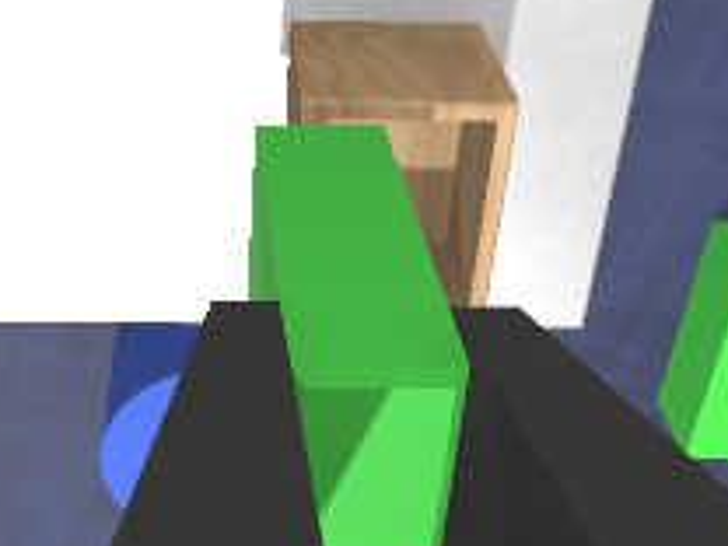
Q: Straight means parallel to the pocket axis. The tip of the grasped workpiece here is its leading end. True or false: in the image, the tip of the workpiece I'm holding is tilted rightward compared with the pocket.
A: False

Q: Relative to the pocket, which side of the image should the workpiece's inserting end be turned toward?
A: Right

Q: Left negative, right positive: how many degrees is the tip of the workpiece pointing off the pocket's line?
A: -2°

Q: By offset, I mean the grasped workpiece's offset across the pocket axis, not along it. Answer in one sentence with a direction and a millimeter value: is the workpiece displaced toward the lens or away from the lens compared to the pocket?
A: It is displaced 4.2 mm toward the lens.

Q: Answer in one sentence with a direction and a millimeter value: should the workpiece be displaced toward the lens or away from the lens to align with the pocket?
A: It should be displaced 4.2 mm away from the lens.

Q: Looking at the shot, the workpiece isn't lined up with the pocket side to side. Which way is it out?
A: Left
